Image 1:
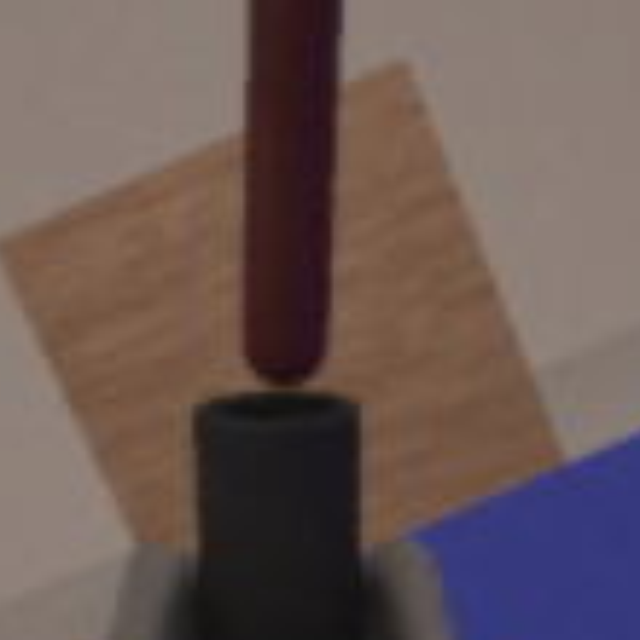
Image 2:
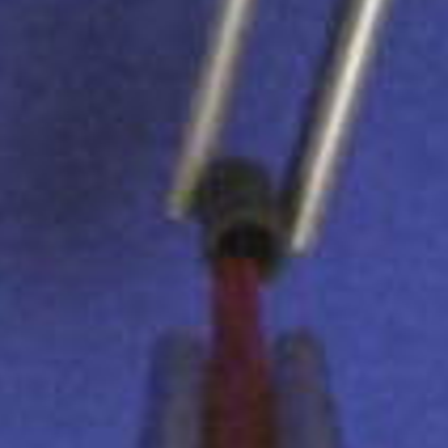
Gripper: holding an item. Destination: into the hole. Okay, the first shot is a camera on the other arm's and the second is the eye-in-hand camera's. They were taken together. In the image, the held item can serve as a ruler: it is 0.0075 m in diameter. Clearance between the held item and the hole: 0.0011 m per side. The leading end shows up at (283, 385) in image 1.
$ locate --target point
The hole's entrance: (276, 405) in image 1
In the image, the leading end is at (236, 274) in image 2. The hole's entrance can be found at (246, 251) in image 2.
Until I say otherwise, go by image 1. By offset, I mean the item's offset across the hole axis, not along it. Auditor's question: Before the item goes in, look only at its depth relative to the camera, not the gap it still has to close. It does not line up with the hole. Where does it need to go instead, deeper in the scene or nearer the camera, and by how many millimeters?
Nearer the camera, 3.7 mm
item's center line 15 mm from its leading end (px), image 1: (289, 207)
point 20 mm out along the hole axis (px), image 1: (270, 157)
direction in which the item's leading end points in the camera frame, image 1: [-0.02, 0.96, 0.29]
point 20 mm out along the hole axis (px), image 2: (256, 305)
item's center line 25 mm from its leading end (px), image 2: (238, 341)
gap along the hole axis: 0.9 mm
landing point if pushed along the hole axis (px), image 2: (236, 271)
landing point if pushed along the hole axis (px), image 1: (283, 396)
